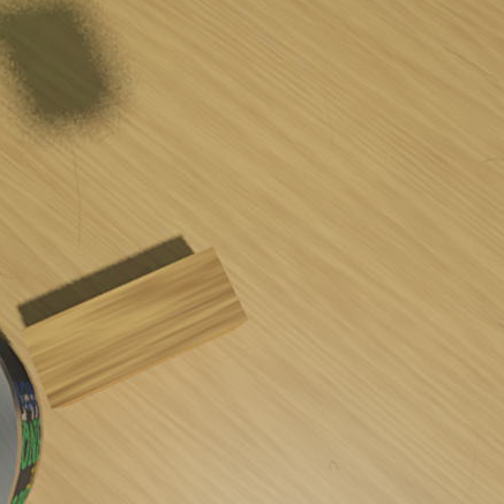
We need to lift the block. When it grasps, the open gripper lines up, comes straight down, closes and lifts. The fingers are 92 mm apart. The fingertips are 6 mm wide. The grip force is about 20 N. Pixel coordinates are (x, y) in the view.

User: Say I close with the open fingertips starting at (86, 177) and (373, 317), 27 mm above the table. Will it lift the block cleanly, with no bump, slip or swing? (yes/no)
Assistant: no
